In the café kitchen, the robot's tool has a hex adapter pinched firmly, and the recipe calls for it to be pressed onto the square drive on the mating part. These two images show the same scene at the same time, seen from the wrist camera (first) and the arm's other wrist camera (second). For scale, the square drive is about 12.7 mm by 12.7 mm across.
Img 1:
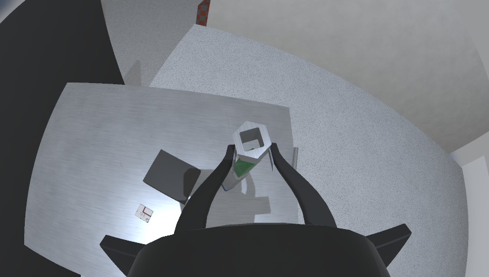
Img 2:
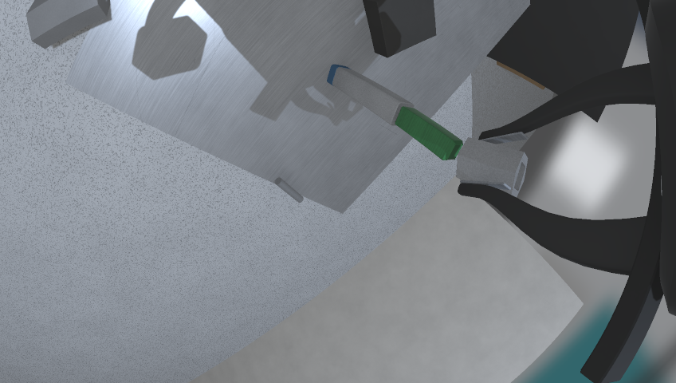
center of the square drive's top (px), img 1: x=251, y=156
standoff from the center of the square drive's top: 0.006 m
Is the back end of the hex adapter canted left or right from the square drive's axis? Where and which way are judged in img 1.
left
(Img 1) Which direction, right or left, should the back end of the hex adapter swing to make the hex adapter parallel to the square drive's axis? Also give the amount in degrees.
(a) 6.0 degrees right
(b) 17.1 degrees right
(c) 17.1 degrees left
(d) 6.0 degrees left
b
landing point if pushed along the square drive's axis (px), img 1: x=250, y=151
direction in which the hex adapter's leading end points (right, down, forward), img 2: [-0.58, -0.32, 0.75]
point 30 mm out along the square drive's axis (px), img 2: x=497, y=186
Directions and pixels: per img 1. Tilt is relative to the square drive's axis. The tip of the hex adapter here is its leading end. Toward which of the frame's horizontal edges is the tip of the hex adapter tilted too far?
Toward the top edge
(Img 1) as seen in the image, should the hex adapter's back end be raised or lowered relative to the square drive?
it should be raised.
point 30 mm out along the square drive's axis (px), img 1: x=264, y=142
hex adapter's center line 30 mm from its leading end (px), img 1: x=251, y=140
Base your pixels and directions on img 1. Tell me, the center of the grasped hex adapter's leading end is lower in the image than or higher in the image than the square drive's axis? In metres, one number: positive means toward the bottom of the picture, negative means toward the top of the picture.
-0.004
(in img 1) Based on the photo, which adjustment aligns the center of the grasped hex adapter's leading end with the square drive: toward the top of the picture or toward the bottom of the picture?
down
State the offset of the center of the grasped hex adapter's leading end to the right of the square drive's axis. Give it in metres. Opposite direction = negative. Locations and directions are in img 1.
-0.002
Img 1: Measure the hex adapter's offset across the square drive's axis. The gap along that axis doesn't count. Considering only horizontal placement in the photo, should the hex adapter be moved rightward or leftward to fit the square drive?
It should be moved rightward.
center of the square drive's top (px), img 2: x=455, y=152
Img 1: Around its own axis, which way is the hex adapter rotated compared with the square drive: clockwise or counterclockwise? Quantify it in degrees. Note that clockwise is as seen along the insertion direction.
clockwise, 14.5 degrees
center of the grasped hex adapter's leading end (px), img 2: x=466, y=159
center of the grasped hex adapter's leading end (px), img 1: x=252, y=148
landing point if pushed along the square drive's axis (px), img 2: x=458, y=153
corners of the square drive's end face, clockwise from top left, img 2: x=455, y=143, x=463, y=144, x=455, y=159, x=446, y=160
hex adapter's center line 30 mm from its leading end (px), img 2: x=516, y=175
